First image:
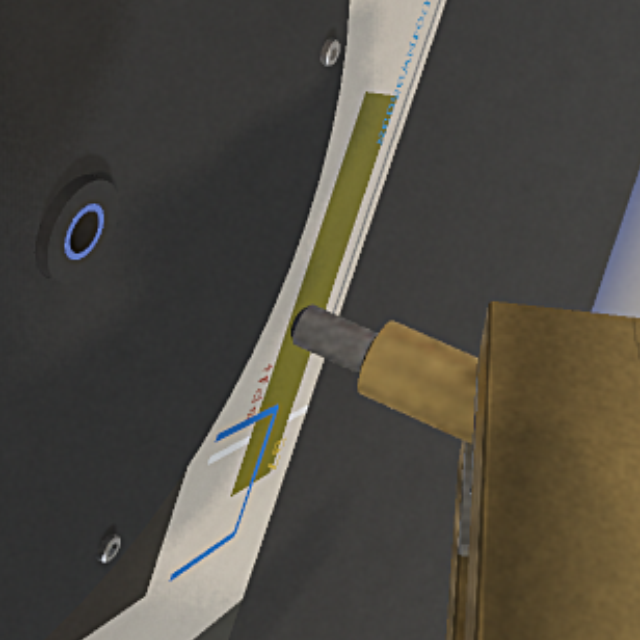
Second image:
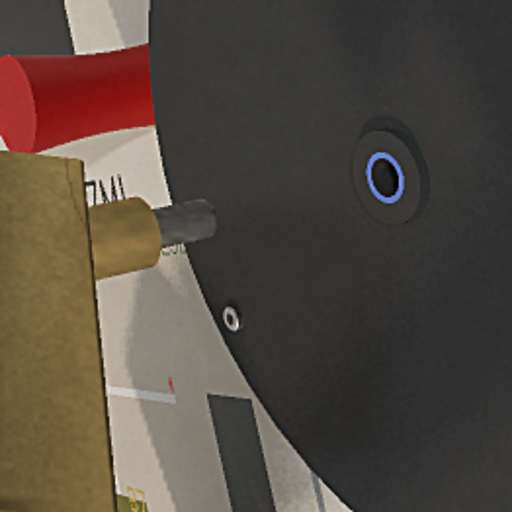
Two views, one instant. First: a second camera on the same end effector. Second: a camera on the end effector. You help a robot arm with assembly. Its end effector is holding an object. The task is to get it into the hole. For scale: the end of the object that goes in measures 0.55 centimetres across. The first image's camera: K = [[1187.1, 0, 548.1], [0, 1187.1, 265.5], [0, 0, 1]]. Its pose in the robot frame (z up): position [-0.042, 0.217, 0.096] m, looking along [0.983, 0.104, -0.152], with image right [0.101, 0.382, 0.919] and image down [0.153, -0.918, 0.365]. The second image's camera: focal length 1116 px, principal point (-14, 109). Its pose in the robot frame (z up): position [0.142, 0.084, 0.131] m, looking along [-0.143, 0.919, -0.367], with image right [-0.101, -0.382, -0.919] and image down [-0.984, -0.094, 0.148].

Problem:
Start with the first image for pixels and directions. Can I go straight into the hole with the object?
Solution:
Yes. It's lined up and straight, so guide it straight in.
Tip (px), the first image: (298, 322)
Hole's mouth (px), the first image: (84, 231)
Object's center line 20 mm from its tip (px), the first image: (442, 386)
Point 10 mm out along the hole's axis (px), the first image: (152, 260)
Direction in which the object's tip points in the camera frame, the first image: [-0.91, -0.38, 0.15]
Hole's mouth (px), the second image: (384, 177)
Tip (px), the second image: (209, 217)
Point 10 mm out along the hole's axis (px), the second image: (331, 189)
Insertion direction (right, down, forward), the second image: [0.92, -0.15, 0.37]
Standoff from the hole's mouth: 31.1 mm
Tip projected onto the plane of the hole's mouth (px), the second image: (385, 179)
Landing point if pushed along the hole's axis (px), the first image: (83, 231)
